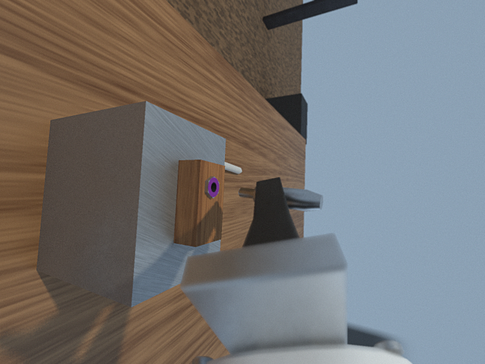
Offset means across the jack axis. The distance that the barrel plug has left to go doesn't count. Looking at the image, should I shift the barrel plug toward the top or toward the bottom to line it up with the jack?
Shift it toward the top of the image.
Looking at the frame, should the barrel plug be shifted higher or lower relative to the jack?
Higher
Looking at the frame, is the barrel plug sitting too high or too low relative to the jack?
Too low
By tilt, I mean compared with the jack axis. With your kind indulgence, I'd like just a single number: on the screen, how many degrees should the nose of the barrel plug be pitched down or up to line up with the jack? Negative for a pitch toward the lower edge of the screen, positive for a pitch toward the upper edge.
-4°
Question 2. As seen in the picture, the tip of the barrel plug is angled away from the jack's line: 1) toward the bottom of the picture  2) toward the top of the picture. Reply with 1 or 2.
2
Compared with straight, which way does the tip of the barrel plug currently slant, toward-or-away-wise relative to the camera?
Away from the camera
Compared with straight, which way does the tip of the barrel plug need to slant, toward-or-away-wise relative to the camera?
Toward the camera
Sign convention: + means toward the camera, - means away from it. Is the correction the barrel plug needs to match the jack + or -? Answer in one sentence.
The correction is +.
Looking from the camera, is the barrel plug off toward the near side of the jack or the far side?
Far side
